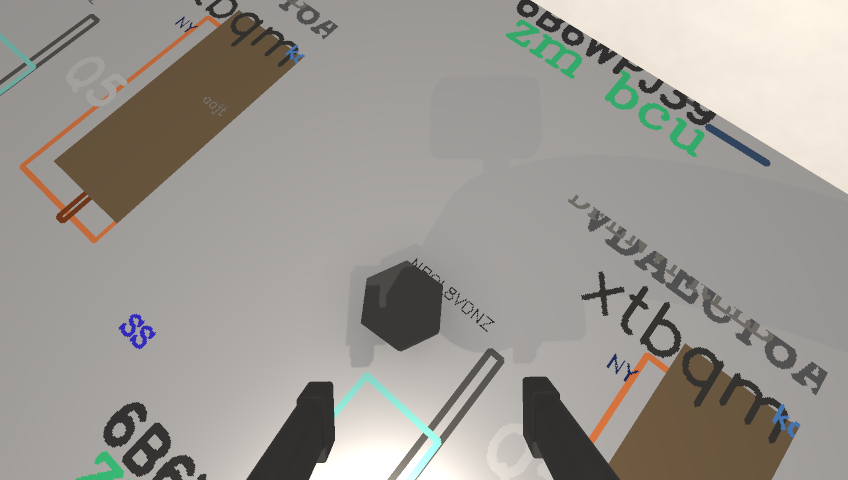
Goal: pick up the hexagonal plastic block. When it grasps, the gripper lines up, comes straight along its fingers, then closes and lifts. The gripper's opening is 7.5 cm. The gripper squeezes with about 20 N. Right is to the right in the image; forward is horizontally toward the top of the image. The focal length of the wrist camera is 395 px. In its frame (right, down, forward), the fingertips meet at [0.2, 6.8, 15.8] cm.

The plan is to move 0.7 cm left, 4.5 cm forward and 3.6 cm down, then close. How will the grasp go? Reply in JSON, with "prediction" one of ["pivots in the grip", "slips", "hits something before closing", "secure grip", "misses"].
{"prediction": "secure grip"}

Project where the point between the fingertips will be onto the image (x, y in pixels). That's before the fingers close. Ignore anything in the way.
[414, 307]

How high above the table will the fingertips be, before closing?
1.7 cm

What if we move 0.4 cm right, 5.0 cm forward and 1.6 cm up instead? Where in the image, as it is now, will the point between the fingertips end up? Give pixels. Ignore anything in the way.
[437, 277]

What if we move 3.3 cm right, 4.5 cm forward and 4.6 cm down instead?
[488, 308]

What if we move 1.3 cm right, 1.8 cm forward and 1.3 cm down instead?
[458, 362]

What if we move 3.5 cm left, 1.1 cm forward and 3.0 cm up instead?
[324, 384]

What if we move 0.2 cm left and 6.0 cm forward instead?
[422, 262]

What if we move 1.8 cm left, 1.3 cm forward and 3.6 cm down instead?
[392, 371]

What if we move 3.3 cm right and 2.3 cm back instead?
[514, 473]

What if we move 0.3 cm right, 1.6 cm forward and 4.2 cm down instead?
[434, 365]
